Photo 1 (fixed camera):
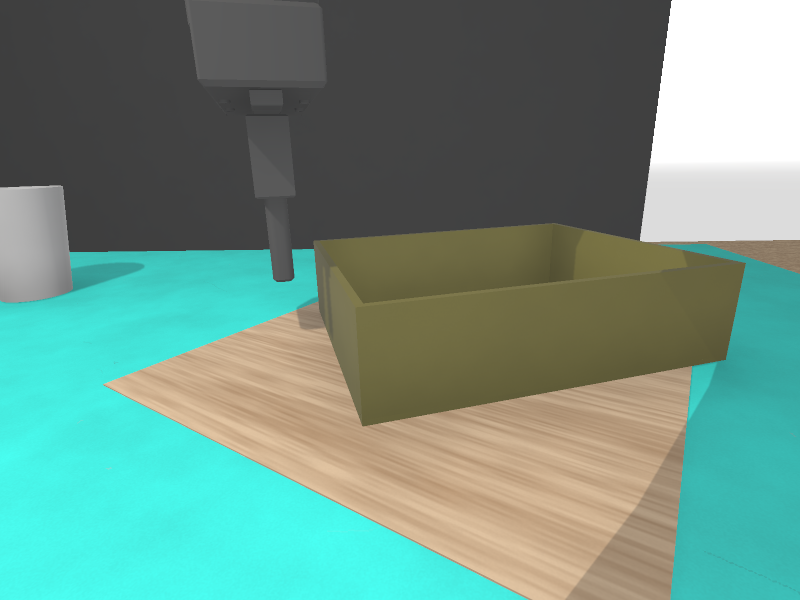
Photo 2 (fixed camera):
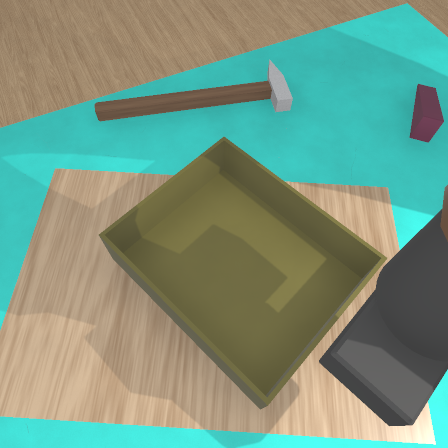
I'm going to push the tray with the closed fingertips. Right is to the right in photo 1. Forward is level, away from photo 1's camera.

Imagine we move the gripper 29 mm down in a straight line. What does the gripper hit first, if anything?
Nothing
